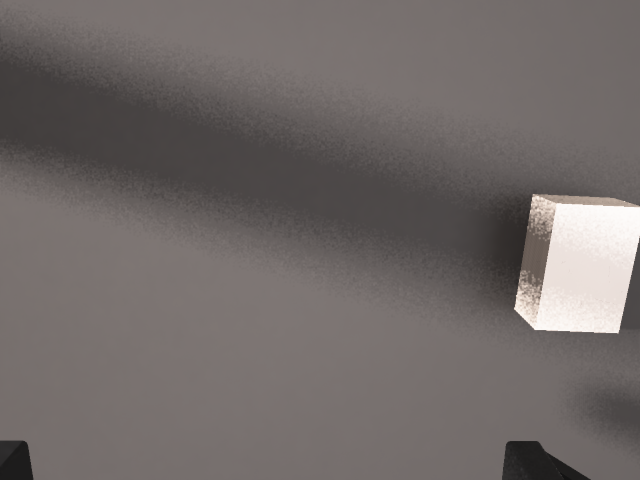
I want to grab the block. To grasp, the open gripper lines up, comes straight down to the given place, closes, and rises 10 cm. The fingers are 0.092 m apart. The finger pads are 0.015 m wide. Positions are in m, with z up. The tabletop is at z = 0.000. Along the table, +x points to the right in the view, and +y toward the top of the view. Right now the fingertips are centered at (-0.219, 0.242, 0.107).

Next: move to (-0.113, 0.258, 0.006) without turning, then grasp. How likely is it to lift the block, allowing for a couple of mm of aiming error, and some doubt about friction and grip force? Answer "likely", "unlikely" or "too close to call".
likely

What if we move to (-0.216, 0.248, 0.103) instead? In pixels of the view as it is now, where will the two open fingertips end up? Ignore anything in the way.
(55, 444) and (512, 444)
